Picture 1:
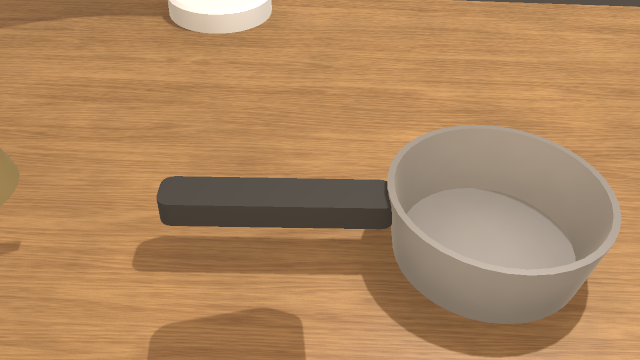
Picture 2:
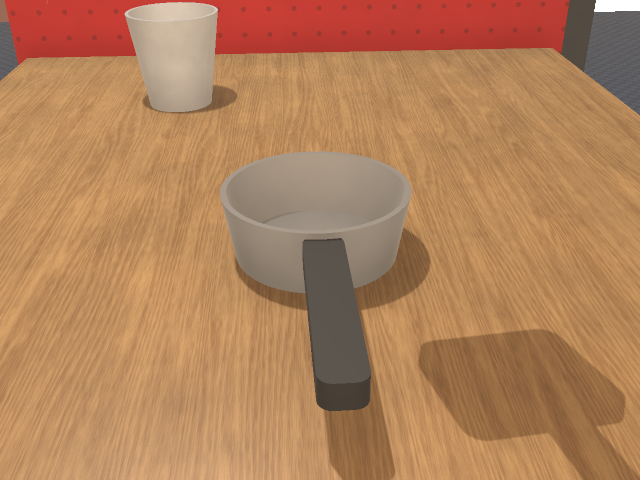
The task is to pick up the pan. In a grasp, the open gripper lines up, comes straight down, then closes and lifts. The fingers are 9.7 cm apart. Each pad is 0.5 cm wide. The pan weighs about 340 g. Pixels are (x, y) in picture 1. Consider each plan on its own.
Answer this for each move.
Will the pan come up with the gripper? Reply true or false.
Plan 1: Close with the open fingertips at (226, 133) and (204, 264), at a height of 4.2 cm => false
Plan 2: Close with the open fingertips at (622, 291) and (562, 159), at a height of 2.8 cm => false
